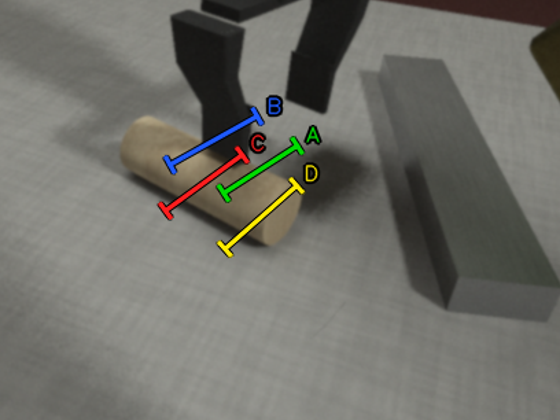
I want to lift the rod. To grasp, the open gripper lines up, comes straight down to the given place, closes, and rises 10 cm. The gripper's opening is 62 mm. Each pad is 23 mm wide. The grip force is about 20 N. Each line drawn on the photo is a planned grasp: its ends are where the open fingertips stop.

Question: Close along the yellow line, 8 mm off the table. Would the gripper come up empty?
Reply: No.
